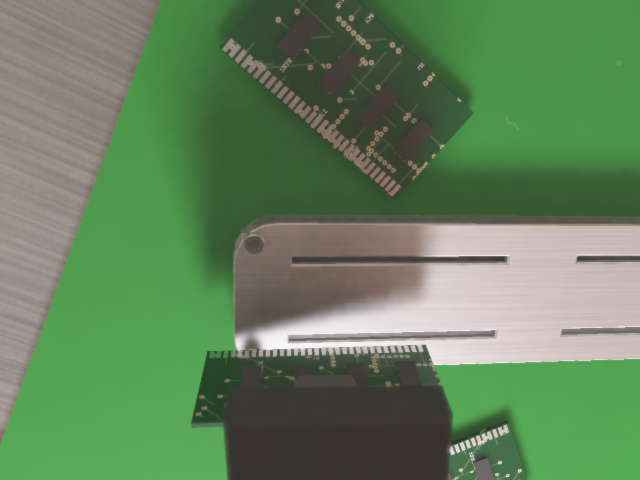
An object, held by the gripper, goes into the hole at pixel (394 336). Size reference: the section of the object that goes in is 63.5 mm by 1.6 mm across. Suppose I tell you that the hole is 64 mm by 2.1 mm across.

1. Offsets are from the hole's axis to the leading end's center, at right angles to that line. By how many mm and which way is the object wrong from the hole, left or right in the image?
23 mm left

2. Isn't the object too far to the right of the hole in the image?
No

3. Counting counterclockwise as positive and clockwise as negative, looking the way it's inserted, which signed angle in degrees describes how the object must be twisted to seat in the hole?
-3.3°

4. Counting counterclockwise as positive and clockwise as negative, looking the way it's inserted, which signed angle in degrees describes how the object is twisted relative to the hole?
3.3°

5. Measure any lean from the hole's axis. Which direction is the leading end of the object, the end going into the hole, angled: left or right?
right

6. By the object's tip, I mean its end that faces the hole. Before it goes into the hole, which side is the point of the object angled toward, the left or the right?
It's angled toward the right.

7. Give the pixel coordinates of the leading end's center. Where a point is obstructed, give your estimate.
[317, 349]

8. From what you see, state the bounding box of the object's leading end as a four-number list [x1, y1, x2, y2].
[211, 344, 421, 355]

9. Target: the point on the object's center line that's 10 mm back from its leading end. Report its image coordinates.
[318, 369]

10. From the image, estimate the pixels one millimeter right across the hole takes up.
3.3

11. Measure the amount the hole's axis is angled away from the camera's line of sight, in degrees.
32.7°

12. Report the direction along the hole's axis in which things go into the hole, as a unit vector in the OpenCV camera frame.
[-0.13, -0.35, 0.93]

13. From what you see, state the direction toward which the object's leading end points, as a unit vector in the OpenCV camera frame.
[-0.05, -0.37, 0.93]

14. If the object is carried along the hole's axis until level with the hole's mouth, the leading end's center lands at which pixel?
[315, 342]

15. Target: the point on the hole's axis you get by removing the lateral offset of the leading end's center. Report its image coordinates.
[398, 343]
